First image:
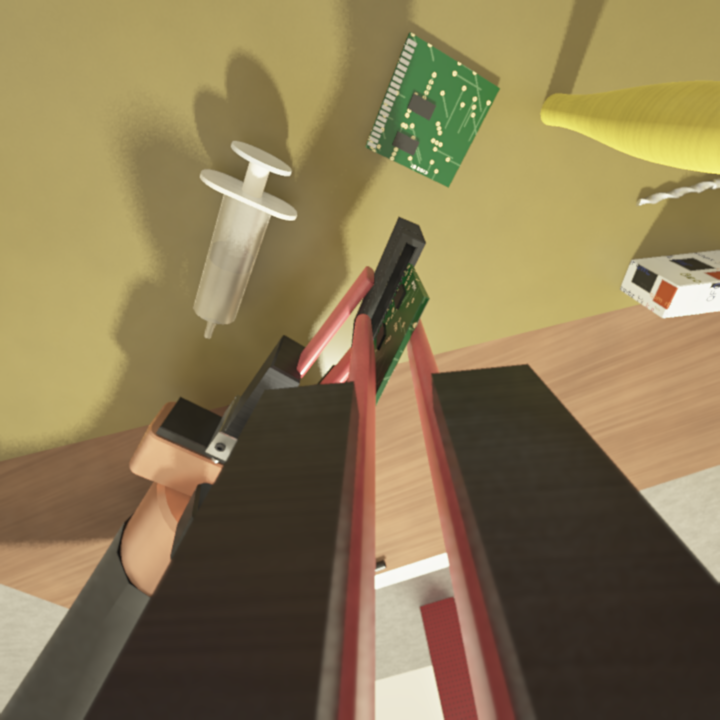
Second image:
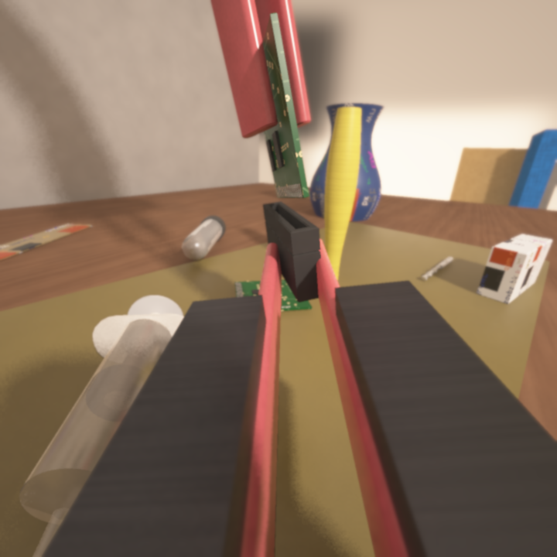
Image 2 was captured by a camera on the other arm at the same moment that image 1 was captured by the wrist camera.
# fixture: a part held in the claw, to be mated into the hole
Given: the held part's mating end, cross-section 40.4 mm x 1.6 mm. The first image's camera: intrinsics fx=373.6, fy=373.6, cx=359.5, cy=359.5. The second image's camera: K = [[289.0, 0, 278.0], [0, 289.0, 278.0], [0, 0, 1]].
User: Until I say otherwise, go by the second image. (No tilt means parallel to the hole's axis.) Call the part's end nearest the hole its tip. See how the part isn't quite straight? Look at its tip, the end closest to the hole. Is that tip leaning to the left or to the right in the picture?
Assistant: Right

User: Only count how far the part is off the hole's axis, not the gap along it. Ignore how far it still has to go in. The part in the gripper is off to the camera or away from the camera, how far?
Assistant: To the camera, 3 mm.

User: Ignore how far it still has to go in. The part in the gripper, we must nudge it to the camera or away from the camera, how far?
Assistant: Away from the camera, 3 mm.

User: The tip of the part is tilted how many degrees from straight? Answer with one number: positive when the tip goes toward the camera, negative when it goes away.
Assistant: +8°

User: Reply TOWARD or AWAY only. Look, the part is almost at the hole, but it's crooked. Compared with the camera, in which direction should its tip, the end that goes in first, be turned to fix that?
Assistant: AWAY

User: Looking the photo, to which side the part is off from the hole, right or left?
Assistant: Right
